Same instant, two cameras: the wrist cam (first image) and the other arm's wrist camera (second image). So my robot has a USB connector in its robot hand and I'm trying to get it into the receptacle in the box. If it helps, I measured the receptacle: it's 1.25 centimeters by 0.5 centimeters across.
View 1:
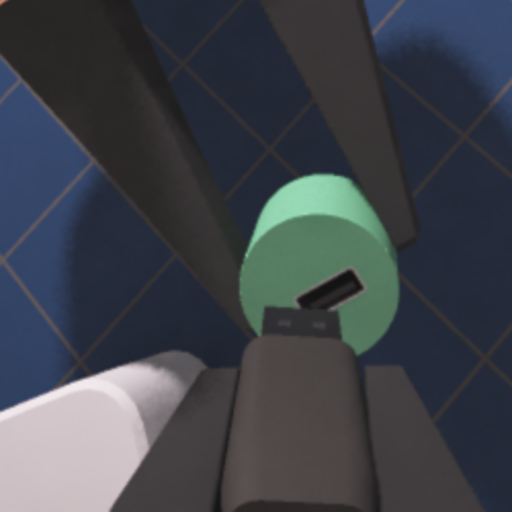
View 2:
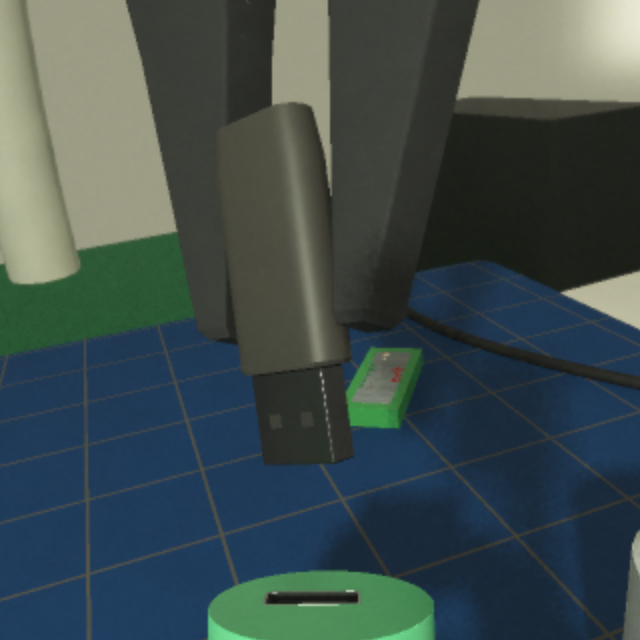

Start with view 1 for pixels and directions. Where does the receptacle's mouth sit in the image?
(330, 294)
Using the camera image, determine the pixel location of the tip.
(300, 321)
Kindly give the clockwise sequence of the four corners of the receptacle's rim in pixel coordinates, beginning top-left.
(294, 298), (351, 267), (365, 289), (308, 320)
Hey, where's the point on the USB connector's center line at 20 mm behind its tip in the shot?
(300, 392)
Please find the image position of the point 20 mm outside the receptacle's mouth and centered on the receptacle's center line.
(324, 358)
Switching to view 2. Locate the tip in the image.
(308, 461)
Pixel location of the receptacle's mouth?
(312, 597)
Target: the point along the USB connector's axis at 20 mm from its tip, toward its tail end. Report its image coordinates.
(287, 308)
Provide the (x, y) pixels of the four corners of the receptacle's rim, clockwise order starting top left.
(269, 592), (357, 591), (357, 603), (264, 604)
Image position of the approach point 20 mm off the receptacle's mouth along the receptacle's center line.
(310, 452)
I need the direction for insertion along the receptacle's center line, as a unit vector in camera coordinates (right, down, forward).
[0.01, 1.00, -0.05]
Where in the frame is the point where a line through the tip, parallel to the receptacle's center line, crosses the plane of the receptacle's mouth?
(309, 615)
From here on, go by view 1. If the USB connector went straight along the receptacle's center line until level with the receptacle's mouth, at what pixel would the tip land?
(309, 263)
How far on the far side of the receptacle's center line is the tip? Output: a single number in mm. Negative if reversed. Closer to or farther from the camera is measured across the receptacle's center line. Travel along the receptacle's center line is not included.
-6
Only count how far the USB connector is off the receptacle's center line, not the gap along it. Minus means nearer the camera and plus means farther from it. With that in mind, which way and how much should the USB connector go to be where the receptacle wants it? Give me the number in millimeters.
+6 mm
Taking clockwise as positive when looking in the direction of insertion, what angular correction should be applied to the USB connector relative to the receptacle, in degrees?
-36.3°
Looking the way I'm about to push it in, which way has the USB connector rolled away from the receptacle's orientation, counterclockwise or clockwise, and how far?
Clockwise, 36.3°.
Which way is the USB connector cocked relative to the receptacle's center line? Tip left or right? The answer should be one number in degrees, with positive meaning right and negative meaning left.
-4.3
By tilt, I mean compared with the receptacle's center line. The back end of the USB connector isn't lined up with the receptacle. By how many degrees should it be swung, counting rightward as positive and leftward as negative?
-4.3°
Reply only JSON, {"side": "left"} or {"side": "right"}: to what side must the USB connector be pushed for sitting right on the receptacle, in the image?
{"side": "right"}
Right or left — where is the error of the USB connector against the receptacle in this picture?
Left
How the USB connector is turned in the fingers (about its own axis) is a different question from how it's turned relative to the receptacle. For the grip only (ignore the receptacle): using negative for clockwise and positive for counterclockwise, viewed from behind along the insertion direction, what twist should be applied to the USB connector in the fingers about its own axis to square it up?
5.7°
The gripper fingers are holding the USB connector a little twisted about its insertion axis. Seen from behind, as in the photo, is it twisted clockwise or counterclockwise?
Clockwise
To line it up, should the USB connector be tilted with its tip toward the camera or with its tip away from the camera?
Tilt it 5.9° with its tip toward the camera.
